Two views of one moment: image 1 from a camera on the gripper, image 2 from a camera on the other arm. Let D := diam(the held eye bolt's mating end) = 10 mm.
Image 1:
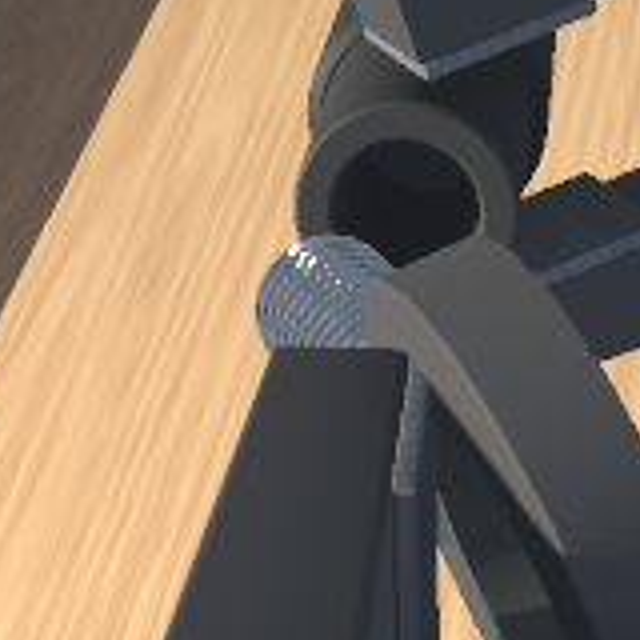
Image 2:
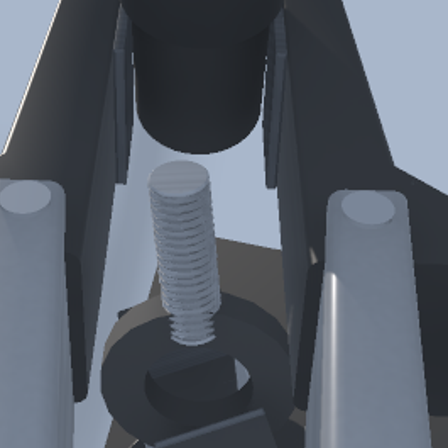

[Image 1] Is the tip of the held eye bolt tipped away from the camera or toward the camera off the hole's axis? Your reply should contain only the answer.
Away
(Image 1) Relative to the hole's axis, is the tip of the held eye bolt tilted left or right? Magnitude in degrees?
Left, 22°
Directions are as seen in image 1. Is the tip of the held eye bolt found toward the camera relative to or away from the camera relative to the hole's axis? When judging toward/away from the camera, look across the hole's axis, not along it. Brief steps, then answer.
Image 1: tip at [322, 302], hole at [406, 213]
Image 2: tip at [178, 176], hole at [198, 104]
Let g be the gap along the axis, d the offset away from image 1's camera, and s the offset to the right in image 1
s ≈ -4.1 mm
In image 1 it looks 7.0 mm out along the axis: 0.34 g + 0.94 d + 0.03 s = 7.0
In image 2 it looks 11.3 mm out along the axis: 0.6 g - 0.44 d + 0.67 s = 11.3
Solving: g = 22.9 mm, d = -0.7 mm
Answer: Toward
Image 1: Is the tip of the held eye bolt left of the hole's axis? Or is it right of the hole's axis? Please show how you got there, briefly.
Tip at [322, 302], hole at [406, 213]
Gap along the axis ≈ 22.9 mm
Pushed straight in, it lands at [354, 191]
Its miss has a component of 55.5 px left
Scale that way ≈ 13.41 px/mm
Offset = 55.5 / 13.41 = 4.1 mm
Answer: Left
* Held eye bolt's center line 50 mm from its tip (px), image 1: [612, 619]
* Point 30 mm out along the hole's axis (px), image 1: [371, 368]
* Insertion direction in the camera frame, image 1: [0.04, -0.49, 0.87]
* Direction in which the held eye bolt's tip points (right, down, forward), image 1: [-0.36, -0.44, 0.82]
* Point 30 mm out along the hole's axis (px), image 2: [195, 218]
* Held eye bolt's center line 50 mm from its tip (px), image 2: [202, 406]
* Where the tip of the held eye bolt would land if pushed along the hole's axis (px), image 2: [178, 85]
